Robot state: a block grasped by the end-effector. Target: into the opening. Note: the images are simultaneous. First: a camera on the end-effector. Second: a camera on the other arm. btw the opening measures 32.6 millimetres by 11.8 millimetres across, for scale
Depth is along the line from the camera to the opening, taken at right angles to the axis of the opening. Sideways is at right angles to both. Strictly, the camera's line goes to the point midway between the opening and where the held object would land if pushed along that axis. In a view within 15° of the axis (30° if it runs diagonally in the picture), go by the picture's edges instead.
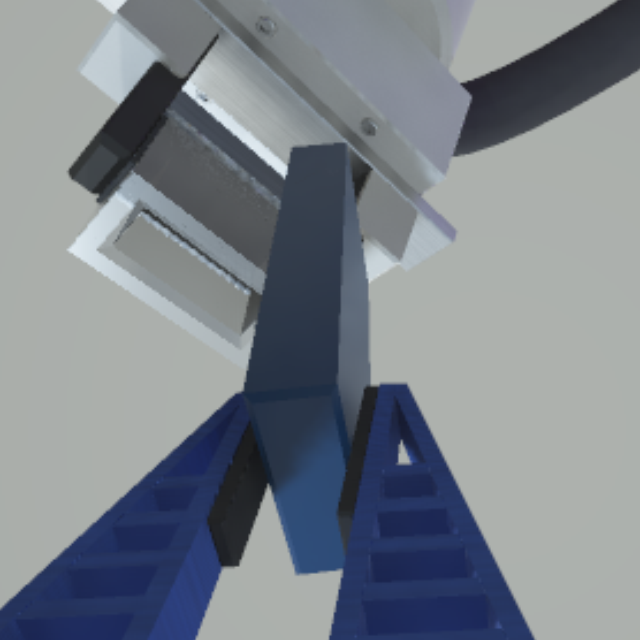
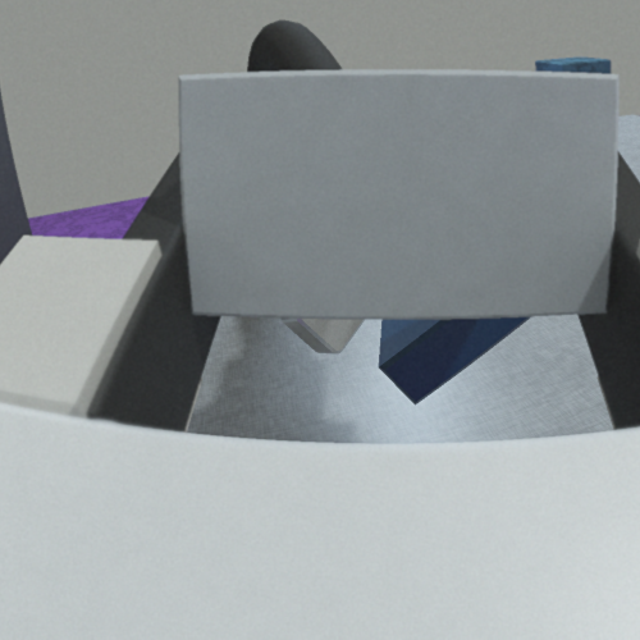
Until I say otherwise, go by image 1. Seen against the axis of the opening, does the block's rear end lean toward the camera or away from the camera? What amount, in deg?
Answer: 0 degrees
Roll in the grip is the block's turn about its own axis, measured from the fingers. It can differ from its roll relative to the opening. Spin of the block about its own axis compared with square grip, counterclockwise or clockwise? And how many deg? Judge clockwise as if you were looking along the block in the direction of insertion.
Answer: 0 degrees
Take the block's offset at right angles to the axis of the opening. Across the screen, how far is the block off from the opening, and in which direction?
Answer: 24.9 mm to the right
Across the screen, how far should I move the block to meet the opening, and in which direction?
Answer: 24.9 mm to the left
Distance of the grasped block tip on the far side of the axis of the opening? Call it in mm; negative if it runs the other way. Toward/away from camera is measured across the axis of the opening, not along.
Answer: -23.4
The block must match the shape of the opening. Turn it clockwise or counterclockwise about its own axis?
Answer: Counterclockwise
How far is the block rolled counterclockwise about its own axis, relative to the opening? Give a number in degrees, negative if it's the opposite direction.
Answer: -40
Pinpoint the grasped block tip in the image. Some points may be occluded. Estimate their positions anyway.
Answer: (332, 218)
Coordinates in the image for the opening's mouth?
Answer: (194, 280)
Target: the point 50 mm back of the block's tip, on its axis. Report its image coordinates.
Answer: (324, 345)
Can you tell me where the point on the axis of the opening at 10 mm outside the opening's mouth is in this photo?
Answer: (186, 302)
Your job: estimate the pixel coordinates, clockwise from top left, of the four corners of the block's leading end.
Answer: (297, 149), (342, 145), (363, 279), (323, 283)
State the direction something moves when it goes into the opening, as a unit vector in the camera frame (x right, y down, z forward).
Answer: [-0.13, -0.62, 0.77]
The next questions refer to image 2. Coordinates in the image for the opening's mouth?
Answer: (398, 164)
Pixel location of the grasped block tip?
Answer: (462, 339)
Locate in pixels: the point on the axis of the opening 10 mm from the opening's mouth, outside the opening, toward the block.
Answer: (398, 159)
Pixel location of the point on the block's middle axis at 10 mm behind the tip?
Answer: (457, 320)
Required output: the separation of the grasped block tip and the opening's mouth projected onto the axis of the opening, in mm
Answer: 1.1 mm
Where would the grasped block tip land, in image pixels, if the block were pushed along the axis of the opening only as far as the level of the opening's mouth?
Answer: (463, 341)
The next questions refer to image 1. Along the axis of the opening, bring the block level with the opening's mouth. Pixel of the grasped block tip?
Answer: (332, 216)
